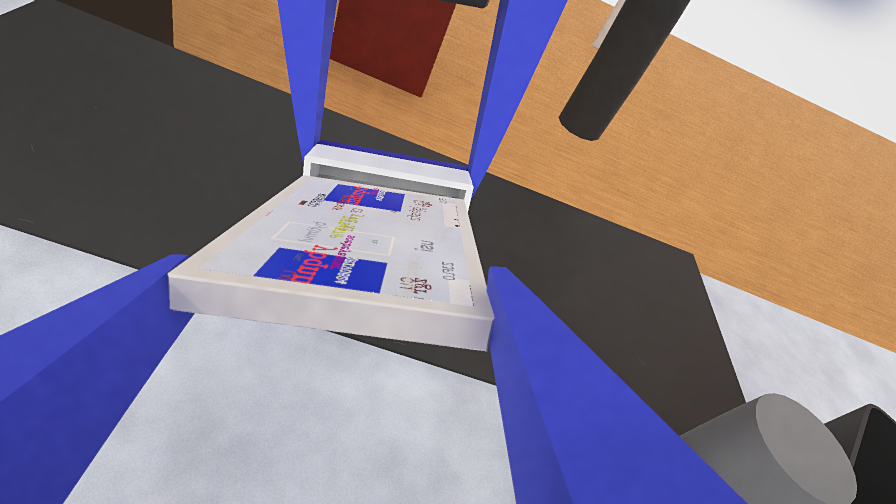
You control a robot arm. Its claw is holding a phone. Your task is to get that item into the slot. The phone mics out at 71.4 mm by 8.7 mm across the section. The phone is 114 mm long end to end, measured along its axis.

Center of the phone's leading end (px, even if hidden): [383, 196]
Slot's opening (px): [388, 188]
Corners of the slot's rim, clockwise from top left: [310, 162], [466, 190], [461, 213], [308, 187]
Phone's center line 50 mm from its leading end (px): [369, 229]
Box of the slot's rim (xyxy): [308, 162, 466, 213]
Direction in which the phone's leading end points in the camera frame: [-0.02, -0.33, 0.94]
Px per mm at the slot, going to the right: 2.1
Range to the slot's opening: 23.4 cm
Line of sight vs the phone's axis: 14°
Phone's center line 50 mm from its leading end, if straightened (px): [372, 241]
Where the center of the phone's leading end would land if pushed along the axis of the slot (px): [386, 184]

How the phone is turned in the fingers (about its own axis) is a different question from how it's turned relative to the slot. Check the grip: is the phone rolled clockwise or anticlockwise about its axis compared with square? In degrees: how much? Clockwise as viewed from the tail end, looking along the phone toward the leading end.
Clockwise, 6°

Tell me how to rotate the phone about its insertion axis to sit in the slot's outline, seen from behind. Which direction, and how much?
Clockwise, 2 degrees

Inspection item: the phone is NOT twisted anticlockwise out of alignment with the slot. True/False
False

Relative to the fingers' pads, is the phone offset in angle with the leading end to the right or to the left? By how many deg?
Right, 1°

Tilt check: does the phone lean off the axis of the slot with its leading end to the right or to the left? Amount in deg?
Right, 2°

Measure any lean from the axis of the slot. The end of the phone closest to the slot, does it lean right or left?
It leans right.

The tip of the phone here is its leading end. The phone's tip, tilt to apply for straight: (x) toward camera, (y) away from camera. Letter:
x

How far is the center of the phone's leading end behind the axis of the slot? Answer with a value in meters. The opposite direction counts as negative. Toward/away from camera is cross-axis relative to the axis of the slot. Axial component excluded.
-0.0019

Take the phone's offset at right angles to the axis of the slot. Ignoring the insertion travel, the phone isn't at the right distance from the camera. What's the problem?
It's too close to the camera.
